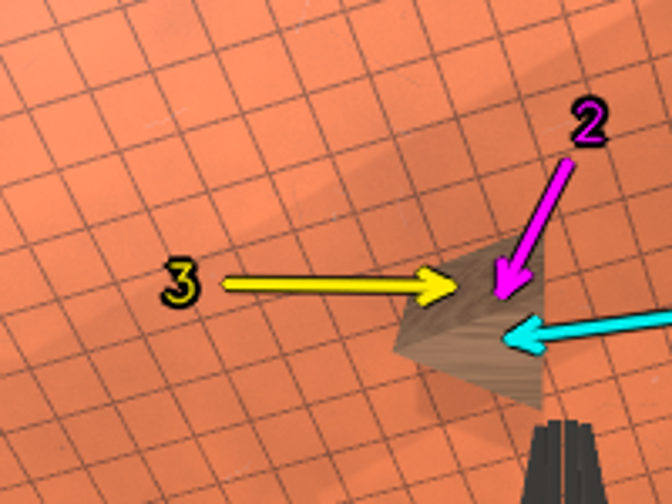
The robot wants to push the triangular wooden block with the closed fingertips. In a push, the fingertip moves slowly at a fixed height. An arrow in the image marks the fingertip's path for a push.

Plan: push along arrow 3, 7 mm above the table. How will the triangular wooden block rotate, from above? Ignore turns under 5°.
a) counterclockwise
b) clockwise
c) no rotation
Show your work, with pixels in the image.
The push goes from (227, 283) to (449, 286).
In the image, it goes mostly right.
The center of mass is at (497, 311). Projected to the push's height, it's at (499, 287).
The push's line passes through the center of mass.
Pushing right, through the center of mass, slides it with almost no turn.
Answer: c
